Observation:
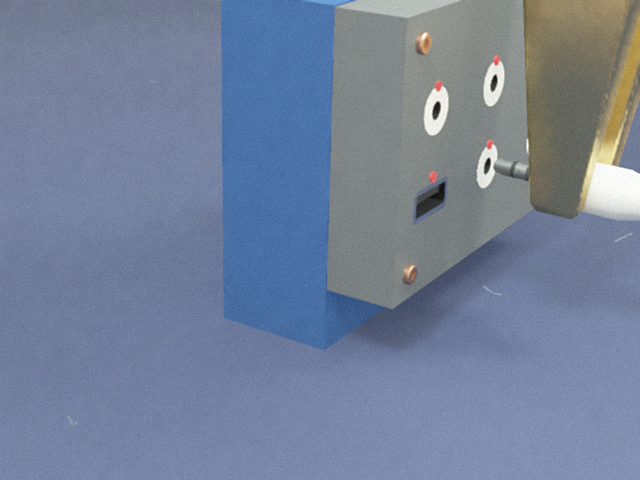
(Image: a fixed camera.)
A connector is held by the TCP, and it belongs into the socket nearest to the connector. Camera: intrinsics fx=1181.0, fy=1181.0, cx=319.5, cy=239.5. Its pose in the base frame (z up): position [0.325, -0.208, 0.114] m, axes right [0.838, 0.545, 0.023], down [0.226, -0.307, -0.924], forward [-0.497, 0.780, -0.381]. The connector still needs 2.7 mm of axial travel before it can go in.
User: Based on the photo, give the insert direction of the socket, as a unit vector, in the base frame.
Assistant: [-1.00, 0.00, 0.00]

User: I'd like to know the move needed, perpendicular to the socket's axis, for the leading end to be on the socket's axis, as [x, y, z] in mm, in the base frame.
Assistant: [0.0, 1.7, -1.3]

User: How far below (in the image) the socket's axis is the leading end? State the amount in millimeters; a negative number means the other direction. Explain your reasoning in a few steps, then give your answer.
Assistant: Leading end at [495, 165], socket at [487, 166]
Gap along the axis ≈ 2.7 mm
Pushed straight in, it lands at [484, 162]
Its miss has a component of 2.8 px toward the top of the picture
Scale that way ≈ 4.68 px/mm
Offset = 2.8 / 4.68 = 0.6 mm
Answer: -0.6

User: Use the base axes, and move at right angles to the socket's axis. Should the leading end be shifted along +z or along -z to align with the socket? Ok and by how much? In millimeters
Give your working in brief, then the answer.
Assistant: Move toward the bottom of the picture ≈ 0.6 mm, along [0.00, -0.34, -0.94]
Move to the far side ≈ 2.0 mm, along [0.00, 0.94, -0.34]
z: 0.6 × -0.94 + 2.0 × -0.34 = -1.2 mm
Answer: 1.2 mm -z

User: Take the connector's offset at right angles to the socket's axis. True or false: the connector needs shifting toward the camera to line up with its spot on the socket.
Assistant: False

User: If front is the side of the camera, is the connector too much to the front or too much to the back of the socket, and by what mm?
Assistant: Too much to the front, 2.0 mm.

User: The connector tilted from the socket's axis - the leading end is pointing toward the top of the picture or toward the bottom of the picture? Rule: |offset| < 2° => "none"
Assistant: none
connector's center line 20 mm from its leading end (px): [583, 185]
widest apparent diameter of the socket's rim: 18 px
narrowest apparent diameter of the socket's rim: 7 px
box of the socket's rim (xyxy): [483, 157, 491, 175]
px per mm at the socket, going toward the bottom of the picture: 4.7
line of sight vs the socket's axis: 67°
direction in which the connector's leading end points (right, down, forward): [-0.81, -0.24, 0.53]
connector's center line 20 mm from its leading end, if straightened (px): [585, 184]
